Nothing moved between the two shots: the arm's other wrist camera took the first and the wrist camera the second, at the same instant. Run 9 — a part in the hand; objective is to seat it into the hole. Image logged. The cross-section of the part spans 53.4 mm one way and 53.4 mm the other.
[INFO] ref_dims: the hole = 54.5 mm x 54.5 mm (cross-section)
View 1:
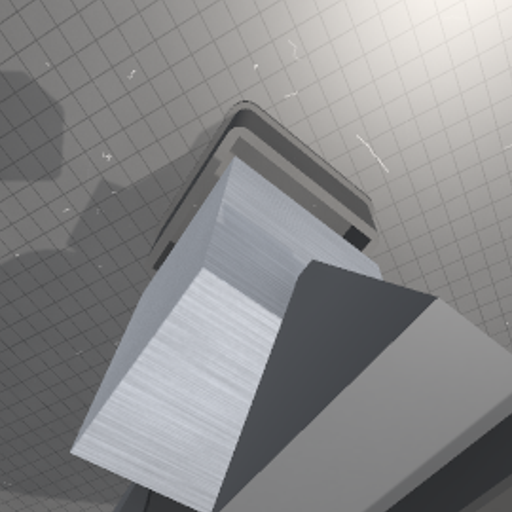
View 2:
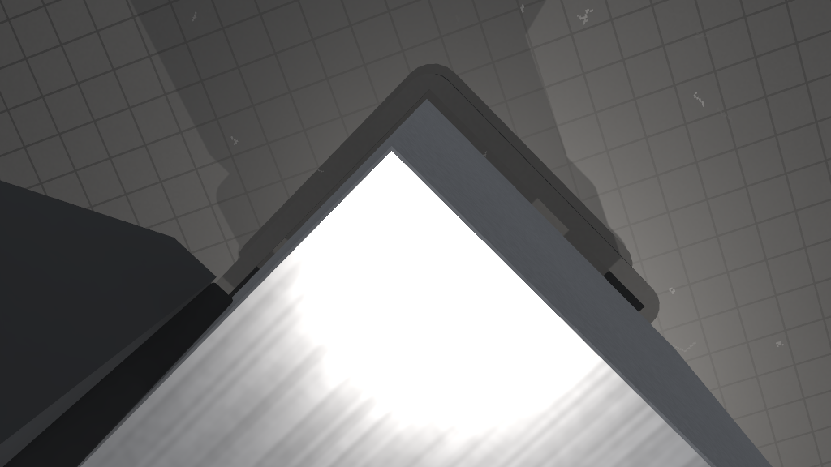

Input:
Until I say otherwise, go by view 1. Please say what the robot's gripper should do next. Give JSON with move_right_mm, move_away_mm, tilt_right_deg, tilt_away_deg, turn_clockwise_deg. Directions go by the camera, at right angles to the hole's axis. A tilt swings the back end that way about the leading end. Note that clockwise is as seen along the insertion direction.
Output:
{"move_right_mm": -0.2, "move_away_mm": 0.1, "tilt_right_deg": 0, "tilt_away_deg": 0, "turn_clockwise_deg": 0}
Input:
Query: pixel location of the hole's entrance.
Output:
(260, 254)
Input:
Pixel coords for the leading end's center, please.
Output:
(258, 279)
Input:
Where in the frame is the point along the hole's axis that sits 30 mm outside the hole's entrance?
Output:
(256, 294)
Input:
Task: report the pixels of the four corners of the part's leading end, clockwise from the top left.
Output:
(235, 155), (377, 264), (276, 375), (142, 294)
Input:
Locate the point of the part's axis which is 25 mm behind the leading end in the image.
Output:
(255, 319)
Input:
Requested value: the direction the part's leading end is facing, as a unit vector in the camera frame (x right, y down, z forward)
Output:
[-0.03, -0.59, 0.81]
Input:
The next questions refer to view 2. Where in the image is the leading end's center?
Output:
(427, 344)
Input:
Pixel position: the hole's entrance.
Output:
(430, 305)
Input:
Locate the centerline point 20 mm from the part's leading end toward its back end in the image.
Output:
(423, 398)
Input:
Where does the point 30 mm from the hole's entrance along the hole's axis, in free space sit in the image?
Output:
(425, 367)
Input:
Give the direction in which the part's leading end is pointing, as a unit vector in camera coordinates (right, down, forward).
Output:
[0.04, -0.21, 0.98]
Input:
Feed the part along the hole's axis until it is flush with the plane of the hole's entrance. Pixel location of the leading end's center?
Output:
(430, 305)
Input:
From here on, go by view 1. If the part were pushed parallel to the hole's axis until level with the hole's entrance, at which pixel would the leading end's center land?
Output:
(261, 253)
